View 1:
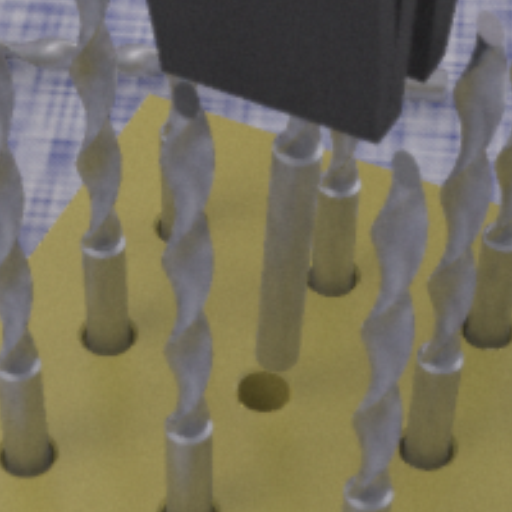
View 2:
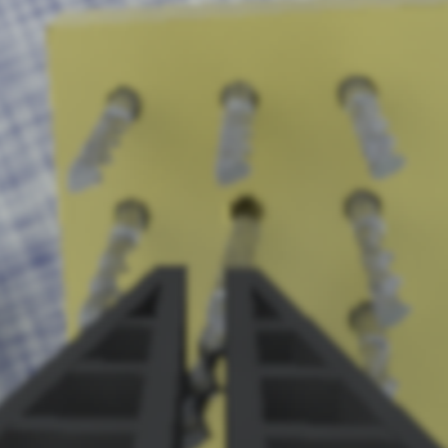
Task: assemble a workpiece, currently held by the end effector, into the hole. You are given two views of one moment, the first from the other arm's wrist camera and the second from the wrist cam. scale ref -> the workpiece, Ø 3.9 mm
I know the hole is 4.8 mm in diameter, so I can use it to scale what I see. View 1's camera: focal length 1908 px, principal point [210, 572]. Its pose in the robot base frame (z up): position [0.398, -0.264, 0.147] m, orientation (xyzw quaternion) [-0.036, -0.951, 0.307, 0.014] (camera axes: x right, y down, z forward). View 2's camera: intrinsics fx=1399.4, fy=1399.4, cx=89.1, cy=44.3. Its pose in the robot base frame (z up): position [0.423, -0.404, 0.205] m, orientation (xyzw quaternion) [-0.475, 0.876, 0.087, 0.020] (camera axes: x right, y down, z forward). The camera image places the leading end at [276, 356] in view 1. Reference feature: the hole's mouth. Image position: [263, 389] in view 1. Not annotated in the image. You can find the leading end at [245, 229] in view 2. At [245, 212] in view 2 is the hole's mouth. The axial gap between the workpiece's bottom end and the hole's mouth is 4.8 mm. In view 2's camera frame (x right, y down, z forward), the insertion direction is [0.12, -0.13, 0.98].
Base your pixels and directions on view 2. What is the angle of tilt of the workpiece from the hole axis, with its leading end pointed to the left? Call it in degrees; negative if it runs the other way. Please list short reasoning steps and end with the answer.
Leading end at [245, 229]
50 mm back along its center line: [201, 397]
If it were straight, that would be at [241, 364]
The difference has a component of 39.3 px to the left
At about 10.29 px/mm, that's 39.3 / 10.29 = 3.8 mm
Its tail end leans asin(3.8 / 50) = 4° that way, so its leading end points to the right
Final answer: -4
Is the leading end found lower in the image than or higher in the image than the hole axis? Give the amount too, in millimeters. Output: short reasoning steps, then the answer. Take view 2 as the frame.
Leading end at [245, 229], hole at [245, 212]
Gap along the axis ≈ 4.8 mm
Pushed straight in, it lands at [246, 220]
Its miss has a component of 7.9 px toward the bottom of the picture
Scale that way ≈ 7.18 px/mm
Offset = 7.9 / 7.18 = 1.1 mm
Final answer: lower, 1.1 mm
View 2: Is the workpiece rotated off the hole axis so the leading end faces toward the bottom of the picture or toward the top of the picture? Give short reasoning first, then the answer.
Leading end at [245, 229]
50 mm back along its center line: [201, 397]
If it were straight, that would be at [241, 364]
The difference has a component of 35.1 px toward the bottom of the picture
At about 9.81 px/mm, that's 35.1 / 9.81 = 3.6 mm
Its tail end leans asin(3.6 / 50) = 4° that way, so its leading end points toward the top of the picture
Final answer: up
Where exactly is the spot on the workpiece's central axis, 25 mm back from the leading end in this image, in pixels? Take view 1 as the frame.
[296, 160]
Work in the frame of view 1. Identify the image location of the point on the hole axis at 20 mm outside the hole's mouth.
[270, 225]
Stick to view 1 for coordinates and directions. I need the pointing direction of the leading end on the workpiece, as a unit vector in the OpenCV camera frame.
[-0.03, 0.50, 0.87]
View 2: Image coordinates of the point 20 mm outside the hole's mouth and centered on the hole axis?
[244, 253]
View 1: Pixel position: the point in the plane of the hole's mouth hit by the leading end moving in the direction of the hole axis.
[274, 393]
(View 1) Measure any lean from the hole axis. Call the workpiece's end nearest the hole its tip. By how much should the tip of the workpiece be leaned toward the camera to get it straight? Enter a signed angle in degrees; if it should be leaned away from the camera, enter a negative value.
6°
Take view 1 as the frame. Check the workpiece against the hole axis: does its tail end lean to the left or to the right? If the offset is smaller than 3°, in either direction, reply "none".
none
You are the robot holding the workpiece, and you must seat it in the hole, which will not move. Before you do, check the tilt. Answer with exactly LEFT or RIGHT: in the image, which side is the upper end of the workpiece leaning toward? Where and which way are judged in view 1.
RIGHT
